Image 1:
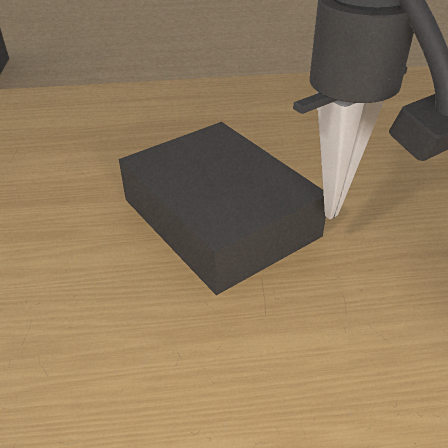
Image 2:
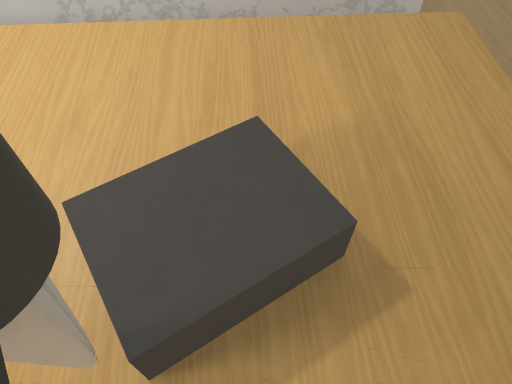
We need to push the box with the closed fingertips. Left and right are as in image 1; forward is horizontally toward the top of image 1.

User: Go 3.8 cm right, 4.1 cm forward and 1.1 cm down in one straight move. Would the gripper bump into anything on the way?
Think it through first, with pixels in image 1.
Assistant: Path of the gripper's tip: [331, 216] to [360, 198]
Height above the table: 4.7 cm to 3.6 cm
Nothing is in the way.
Answer: No.
